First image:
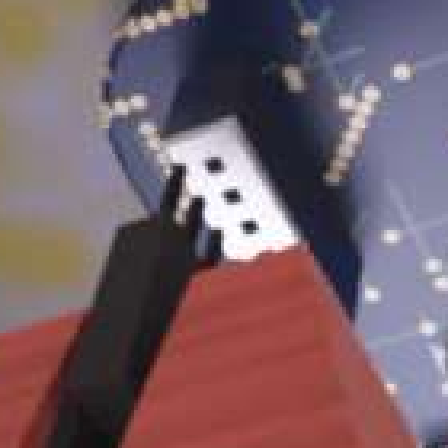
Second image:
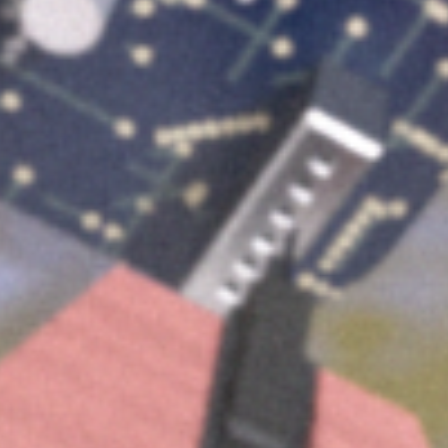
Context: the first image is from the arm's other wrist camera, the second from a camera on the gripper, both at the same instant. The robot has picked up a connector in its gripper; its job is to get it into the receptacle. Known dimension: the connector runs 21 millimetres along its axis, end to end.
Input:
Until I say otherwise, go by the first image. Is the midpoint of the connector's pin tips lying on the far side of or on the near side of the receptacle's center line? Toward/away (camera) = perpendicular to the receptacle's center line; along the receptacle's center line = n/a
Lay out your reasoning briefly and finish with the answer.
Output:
The first image: tip at (227, 247), receptacle at (258, 242)
The second image: tip at (244, 295), receptacle at (276, 227)
Let g be the gap along the axis, d the offset away from the first image's camera, and s the offset to the right in the first image
s ≈ -1.8 mm
In the first image it looks 0.7 mm out along the axis: 0.61 g + 0.79 d + 0.01 s = 0.7
In the second image it looks 4.8 mm out along the axis: 0.58 g - 0.46 d - 0.67 s = 4.8
Solving: g = 4.3 mm, d = -2.4 mm
Final answer: near side
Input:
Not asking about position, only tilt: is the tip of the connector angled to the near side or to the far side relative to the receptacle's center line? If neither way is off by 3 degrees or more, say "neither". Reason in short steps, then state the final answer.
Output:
If it were straight, the connector would be seen about 38° from end-on
It's seen about 38° from end-on
Its back end leans 38 - 38 = 0°
Final answer: neither
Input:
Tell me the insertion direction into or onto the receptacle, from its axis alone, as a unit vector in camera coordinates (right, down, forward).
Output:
[-0.01, -0.49, 0.87]
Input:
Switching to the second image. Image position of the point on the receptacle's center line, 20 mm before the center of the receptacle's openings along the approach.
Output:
(227, 427)
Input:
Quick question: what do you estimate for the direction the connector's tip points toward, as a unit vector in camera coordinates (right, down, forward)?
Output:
[-0.01, -0.49, 0.87]
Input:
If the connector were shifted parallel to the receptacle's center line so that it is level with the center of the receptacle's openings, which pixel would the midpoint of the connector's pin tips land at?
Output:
(254, 257)
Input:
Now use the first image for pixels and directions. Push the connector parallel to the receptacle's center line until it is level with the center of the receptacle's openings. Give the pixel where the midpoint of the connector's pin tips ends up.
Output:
(237, 206)
